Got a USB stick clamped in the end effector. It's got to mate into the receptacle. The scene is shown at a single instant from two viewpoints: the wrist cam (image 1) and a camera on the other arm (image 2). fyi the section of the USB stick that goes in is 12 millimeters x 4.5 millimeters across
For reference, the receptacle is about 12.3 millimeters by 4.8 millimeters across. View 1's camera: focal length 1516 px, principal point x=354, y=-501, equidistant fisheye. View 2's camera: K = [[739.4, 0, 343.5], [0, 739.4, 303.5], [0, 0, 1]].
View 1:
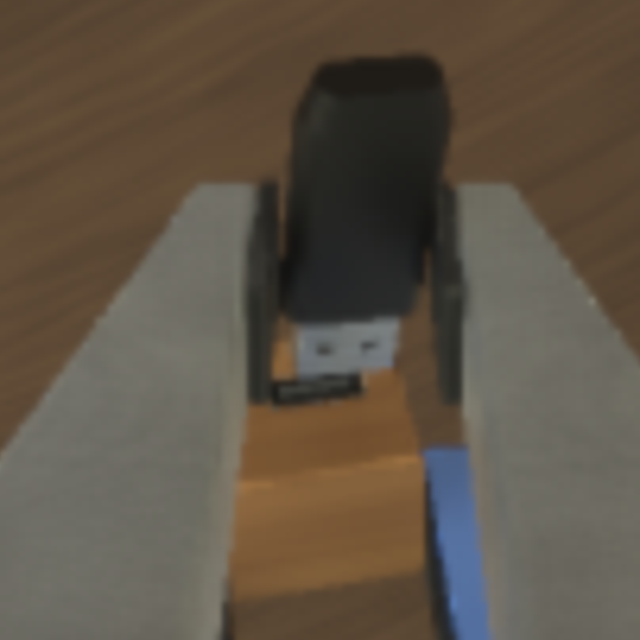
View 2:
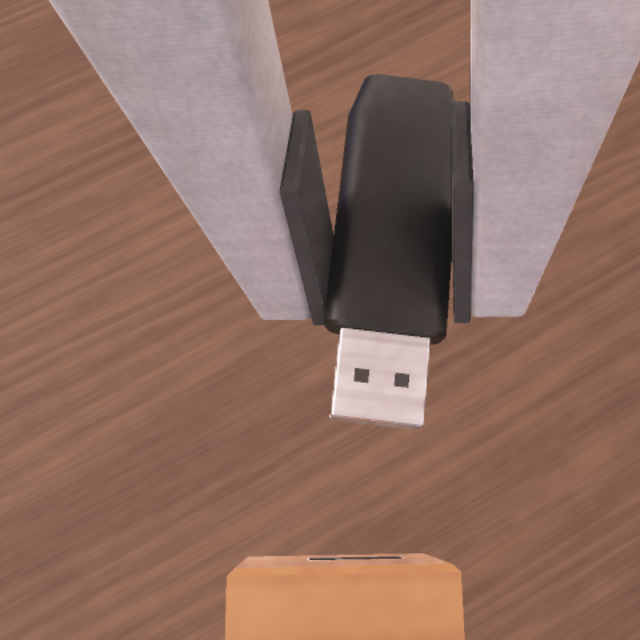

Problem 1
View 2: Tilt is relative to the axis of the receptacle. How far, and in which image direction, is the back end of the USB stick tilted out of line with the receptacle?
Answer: 6.9° to the right
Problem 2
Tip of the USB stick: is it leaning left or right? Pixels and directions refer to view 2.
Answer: Left.
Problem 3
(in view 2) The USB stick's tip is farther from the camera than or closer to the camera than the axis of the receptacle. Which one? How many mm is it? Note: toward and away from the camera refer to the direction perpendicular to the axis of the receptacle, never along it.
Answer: closer, 7.5 mm
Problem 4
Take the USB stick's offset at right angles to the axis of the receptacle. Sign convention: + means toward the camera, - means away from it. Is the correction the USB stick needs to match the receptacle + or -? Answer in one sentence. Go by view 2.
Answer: The correction is -.
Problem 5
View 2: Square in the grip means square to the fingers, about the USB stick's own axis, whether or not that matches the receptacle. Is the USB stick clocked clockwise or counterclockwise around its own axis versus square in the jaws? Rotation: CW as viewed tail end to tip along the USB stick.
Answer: counterclockwise
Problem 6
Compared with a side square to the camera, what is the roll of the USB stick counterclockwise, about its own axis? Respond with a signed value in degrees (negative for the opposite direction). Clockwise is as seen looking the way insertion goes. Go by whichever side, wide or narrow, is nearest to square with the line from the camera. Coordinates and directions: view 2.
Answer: 5.3
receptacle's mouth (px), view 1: x=316, y=388
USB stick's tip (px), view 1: x=339, y=360
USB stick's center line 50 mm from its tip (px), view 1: x=379, y=75
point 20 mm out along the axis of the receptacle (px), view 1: x=307, y=302
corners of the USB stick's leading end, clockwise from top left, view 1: x=288, y=350, x=384, y=340, x=391, y=368, x=294, y=379
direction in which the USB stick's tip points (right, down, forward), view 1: [-0.09, 0.93, 0.36]
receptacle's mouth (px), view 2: x=355, y=558
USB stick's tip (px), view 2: x=375, y=423
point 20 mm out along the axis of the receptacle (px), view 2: x=352, y=409
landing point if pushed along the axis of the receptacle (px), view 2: x=379, y=562
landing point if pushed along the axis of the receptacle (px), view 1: x=345, y=431
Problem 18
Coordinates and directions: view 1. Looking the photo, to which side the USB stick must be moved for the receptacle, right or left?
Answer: Left
